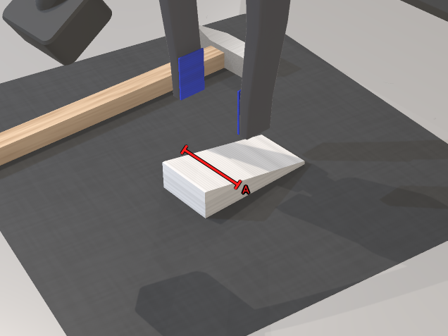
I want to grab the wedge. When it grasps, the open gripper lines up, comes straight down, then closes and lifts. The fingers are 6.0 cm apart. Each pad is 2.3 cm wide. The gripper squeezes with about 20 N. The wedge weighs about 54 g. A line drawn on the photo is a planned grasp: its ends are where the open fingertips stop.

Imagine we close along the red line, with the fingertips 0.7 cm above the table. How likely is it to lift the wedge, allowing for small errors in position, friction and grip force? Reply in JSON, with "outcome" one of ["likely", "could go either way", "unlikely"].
{"outcome": "unlikely"}
